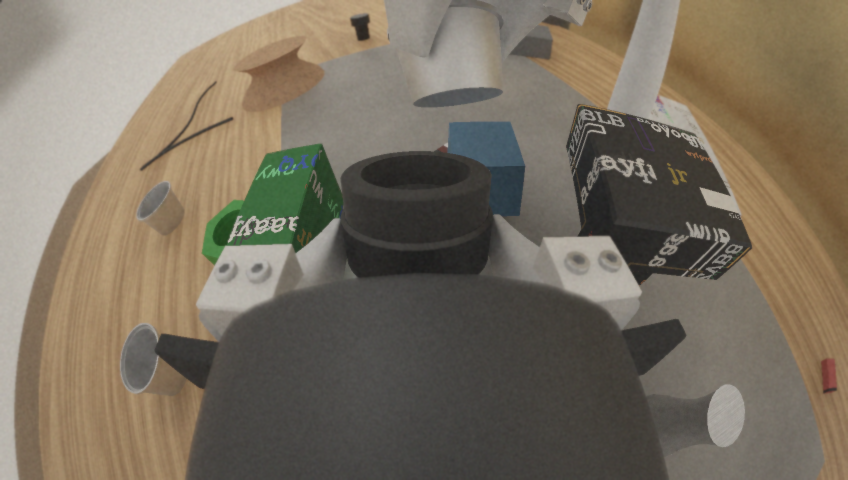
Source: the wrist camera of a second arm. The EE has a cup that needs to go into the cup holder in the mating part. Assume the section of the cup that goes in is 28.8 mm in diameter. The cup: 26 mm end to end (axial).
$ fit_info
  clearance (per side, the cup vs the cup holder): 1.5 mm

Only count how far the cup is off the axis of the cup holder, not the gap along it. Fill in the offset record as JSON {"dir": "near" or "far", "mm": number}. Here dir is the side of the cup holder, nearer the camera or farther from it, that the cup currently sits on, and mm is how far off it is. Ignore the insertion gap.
{"dir": "far", "mm": 15.9}
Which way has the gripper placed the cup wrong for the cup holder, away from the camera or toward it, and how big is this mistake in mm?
Away from the camera, 15.9 mm.
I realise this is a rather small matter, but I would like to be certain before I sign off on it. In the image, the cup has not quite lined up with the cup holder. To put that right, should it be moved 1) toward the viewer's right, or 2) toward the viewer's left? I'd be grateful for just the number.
2
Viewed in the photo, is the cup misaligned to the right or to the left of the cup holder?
Right
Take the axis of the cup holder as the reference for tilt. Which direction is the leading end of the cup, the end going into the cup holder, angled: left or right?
right
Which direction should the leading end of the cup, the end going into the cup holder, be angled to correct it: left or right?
left
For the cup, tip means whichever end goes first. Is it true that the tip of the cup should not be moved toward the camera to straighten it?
Yes
